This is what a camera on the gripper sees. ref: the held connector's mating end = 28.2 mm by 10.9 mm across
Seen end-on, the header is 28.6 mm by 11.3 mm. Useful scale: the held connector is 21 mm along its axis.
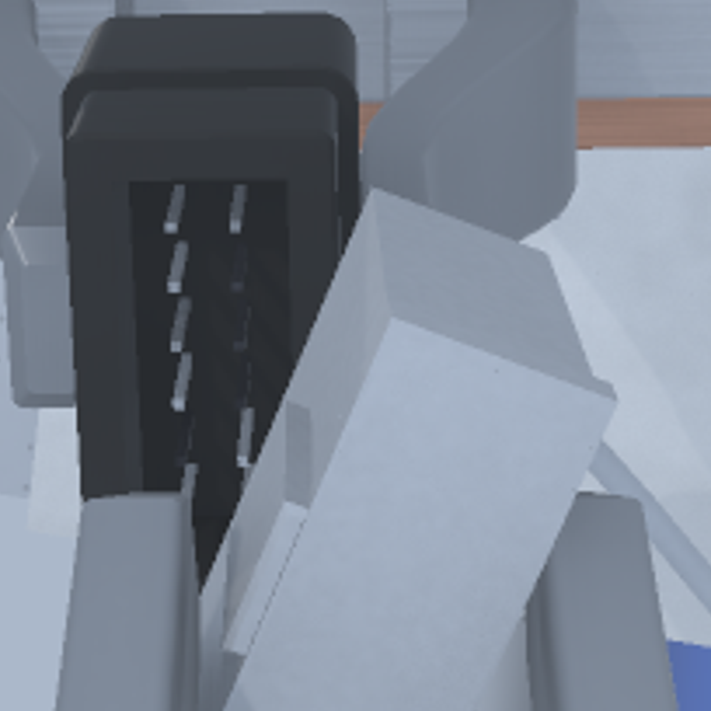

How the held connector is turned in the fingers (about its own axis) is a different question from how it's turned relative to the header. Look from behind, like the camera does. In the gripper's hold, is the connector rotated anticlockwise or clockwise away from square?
It's rotated clockwise by 23 degrees.

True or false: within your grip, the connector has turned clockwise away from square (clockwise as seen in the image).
True

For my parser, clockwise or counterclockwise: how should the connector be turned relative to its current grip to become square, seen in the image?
counterclockwise

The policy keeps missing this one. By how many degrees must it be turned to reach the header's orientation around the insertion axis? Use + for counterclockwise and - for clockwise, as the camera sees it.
23°

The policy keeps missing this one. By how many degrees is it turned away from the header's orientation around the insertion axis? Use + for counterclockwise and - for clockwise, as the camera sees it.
-23°

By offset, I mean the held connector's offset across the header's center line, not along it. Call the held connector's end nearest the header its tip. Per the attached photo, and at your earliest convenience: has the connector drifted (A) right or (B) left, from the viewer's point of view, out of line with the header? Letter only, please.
A

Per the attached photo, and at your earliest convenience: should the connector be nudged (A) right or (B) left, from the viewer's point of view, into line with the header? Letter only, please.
B

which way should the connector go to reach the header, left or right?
left

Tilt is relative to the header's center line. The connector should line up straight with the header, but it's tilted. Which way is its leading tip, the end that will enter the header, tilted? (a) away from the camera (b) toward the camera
a

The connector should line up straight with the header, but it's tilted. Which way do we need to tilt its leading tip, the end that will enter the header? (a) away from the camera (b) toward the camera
b

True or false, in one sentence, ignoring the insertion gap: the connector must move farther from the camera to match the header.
True, it must move farther from the camera.

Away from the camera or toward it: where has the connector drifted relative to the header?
Toward it

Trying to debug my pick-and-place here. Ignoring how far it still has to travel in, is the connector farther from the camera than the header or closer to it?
Closer
